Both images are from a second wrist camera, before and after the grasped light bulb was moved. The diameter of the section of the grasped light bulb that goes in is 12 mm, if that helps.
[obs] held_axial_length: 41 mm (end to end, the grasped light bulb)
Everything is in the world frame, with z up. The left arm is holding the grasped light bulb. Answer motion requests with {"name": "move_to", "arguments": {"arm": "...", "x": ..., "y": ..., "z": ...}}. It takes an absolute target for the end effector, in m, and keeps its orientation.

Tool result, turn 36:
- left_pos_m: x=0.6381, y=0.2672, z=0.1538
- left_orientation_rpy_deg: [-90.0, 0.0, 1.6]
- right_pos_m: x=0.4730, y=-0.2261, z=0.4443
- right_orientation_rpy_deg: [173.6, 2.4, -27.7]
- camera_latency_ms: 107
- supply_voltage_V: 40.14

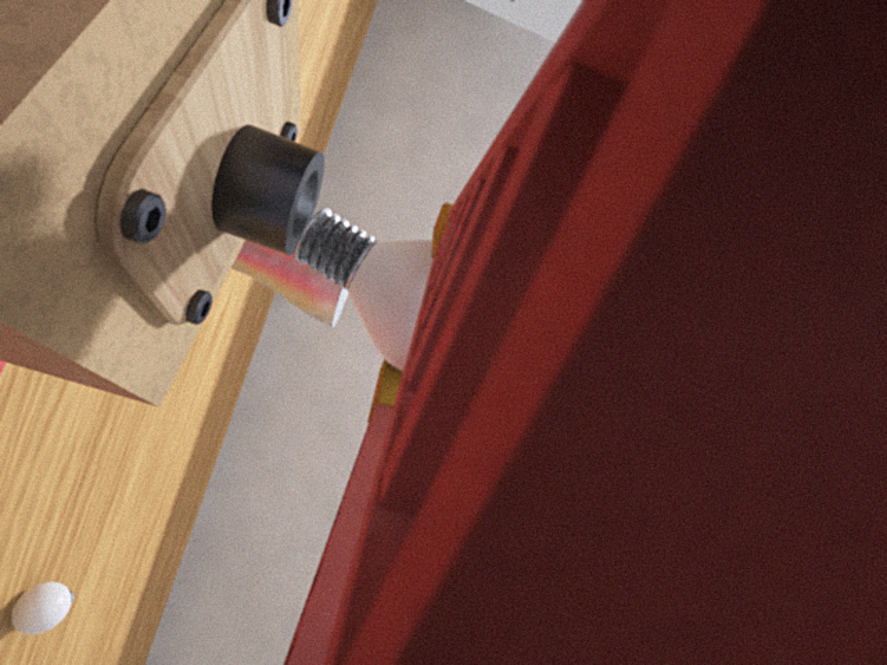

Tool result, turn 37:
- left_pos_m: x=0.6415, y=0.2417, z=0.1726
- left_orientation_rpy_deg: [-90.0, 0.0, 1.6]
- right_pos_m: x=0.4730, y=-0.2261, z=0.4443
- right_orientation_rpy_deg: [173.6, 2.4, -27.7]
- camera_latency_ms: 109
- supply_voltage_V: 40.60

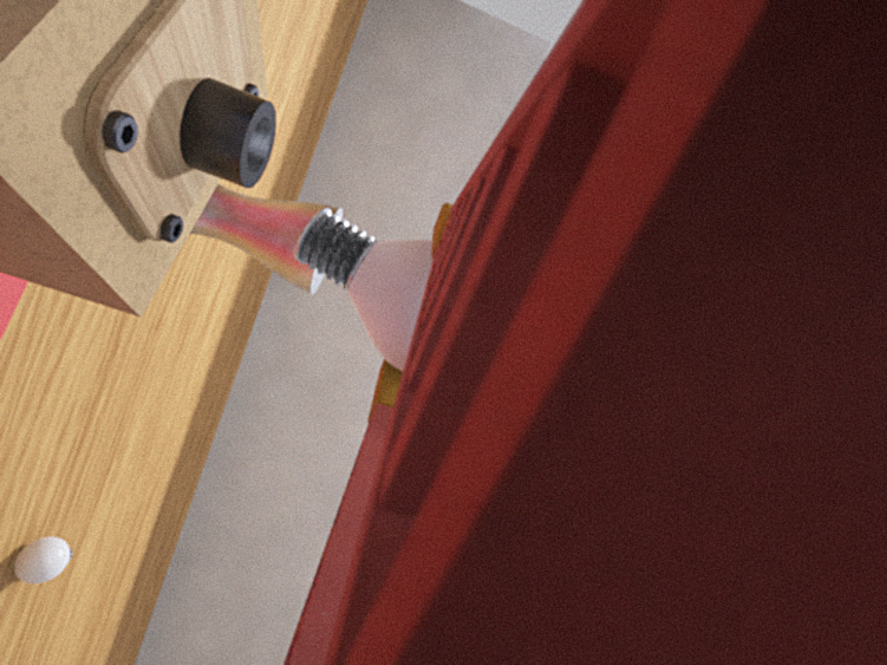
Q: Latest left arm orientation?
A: [-90.0, 0.0, 1.6]
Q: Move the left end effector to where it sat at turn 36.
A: {"name": "move_to", "arguments": {"arm": "left", "x": 0.6381, "y": 0.2672, "z": 0.1538}}
